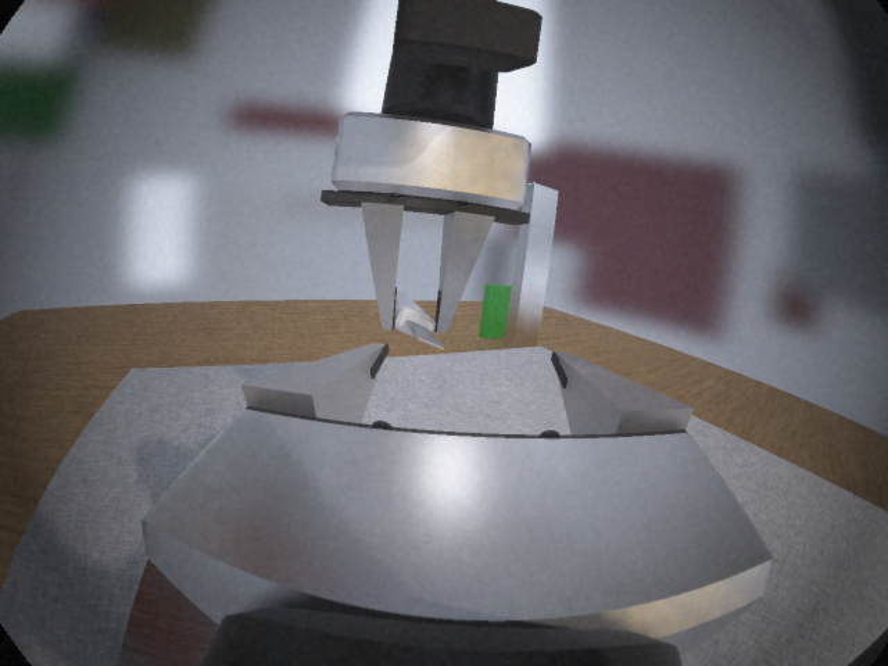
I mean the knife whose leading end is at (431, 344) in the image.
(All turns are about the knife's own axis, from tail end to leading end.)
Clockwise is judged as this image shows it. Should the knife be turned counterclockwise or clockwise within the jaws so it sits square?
counterclockwise

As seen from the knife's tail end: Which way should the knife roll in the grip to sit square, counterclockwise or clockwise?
clockwise
